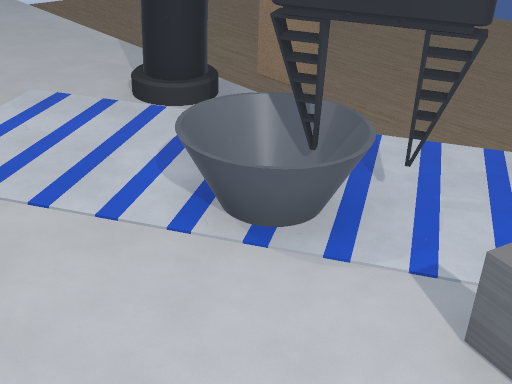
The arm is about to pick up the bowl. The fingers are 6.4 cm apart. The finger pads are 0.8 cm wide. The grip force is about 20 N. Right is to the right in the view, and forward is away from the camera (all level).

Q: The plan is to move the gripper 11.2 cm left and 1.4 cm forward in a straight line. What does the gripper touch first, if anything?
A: The bowl
